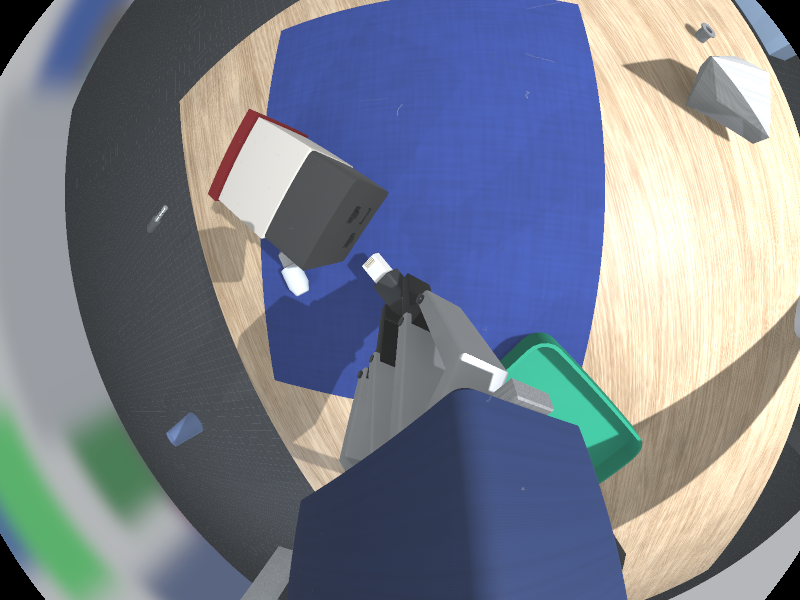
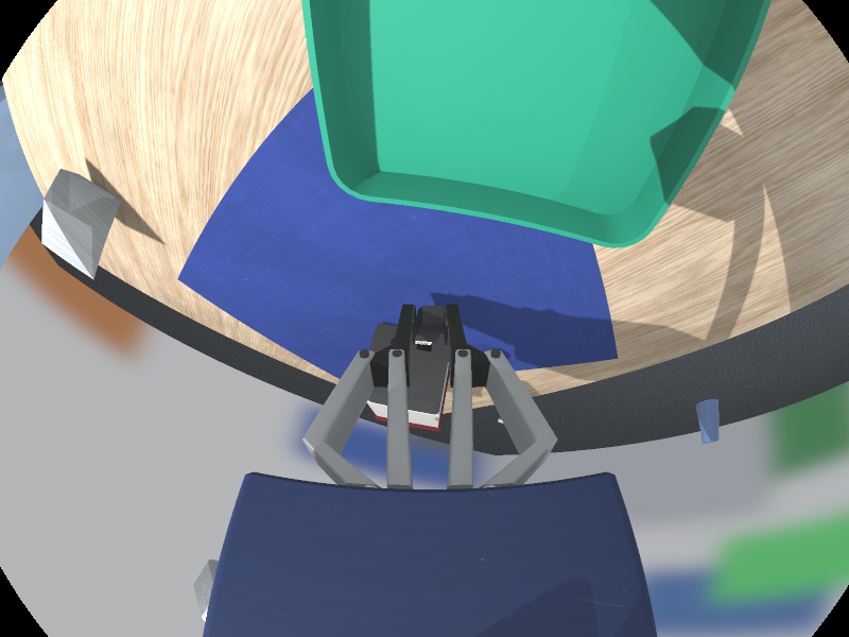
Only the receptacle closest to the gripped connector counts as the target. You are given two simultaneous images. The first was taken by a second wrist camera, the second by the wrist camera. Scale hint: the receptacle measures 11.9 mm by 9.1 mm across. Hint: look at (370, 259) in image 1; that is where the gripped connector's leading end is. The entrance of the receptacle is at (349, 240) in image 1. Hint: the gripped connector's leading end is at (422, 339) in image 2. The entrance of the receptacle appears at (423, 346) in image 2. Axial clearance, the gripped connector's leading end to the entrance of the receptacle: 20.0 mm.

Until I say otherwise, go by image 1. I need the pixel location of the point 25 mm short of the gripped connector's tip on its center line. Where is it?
(395, 289)

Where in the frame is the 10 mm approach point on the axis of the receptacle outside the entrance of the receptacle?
(360, 249)

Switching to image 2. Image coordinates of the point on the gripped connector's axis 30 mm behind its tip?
(430, 321)

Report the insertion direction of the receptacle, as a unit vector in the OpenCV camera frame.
[0.01, 0.50, 0.87]

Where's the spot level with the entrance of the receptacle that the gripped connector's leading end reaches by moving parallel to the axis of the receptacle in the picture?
(422, 352)

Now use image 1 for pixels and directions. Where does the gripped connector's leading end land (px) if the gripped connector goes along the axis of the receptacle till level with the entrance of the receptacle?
(346, 240)

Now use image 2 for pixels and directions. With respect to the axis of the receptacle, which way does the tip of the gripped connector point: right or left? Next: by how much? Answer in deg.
Left, 10°

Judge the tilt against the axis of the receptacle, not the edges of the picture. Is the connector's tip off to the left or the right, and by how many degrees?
The left, 10°

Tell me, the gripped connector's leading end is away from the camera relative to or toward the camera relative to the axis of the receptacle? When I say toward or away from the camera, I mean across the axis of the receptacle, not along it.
Toward

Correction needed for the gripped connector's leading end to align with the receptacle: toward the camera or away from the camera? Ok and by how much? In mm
Away, 4.6 mm

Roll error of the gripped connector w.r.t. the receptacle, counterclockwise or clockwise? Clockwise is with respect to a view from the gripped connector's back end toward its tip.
Counterclockwise

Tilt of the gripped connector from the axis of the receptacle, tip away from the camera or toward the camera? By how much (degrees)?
Away, 6°

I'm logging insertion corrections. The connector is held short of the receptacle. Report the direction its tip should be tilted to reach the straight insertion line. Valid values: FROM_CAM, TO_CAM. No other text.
TO_CAM

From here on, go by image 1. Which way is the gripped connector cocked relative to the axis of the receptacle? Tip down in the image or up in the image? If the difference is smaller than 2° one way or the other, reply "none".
Up

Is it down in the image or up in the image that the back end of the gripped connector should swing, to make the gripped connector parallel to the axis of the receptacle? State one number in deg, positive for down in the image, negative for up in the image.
-12

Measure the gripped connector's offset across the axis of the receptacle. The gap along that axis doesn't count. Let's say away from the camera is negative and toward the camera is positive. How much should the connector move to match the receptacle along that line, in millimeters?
-4.5 mm

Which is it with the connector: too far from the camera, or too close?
Too close to the camera, 4.5 mm.
